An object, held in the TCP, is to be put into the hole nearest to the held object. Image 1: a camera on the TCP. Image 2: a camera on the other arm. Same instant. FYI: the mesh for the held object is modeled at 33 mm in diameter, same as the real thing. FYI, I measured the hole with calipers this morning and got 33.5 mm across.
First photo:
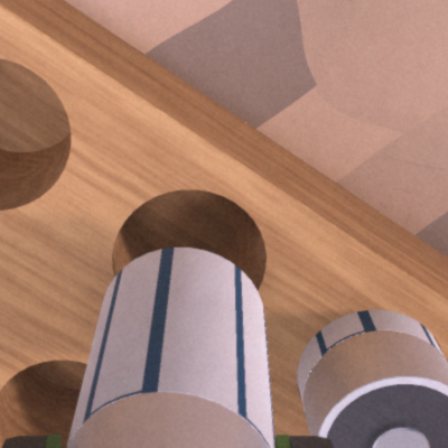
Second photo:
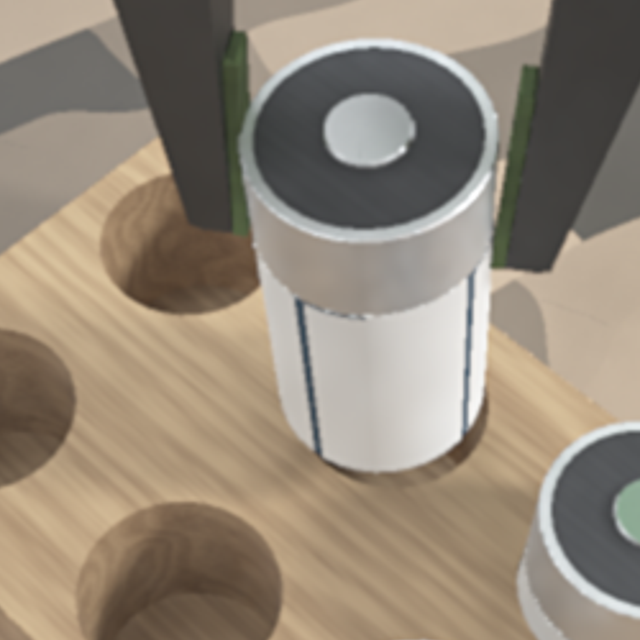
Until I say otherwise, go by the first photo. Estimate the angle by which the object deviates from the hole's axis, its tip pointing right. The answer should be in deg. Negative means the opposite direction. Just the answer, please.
4
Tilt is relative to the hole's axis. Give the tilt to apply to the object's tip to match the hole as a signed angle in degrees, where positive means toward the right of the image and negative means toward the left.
-4°
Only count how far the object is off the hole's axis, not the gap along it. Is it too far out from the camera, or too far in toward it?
Too far out from the camera, 5.5 mm.
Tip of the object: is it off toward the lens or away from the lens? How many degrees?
Toward the lens, 2°
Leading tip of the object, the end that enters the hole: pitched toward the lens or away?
Toward the lens
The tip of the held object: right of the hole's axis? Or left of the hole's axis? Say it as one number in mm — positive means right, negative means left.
-1.9
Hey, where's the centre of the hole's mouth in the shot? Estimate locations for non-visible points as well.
x=189, y=261
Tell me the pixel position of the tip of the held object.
x=182, y=319
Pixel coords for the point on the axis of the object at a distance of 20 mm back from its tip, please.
x=177, y=381
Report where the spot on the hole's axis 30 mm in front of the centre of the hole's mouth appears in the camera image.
x=193, y=337
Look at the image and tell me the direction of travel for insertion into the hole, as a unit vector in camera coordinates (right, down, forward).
[0.00, -0.29, 0.96]
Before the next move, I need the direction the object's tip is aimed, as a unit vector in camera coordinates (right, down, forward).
[0.06, -0.33, 0.94]
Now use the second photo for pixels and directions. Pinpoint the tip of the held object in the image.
x=380, y=382
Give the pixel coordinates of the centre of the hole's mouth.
x=391, y=402
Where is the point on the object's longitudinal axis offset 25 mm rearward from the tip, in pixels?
x=376, y=295
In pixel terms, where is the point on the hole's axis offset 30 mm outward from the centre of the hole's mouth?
x=400, y=300
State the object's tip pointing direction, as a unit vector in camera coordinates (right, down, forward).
[0.08, 0.47, 0.88]
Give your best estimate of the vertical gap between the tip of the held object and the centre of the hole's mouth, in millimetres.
14.4
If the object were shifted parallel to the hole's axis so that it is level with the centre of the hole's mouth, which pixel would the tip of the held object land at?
x=377, y=428
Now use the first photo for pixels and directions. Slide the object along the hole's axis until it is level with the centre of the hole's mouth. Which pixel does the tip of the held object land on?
x=181, y=284
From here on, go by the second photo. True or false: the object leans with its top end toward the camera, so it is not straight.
True
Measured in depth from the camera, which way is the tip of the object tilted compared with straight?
Away from the camera
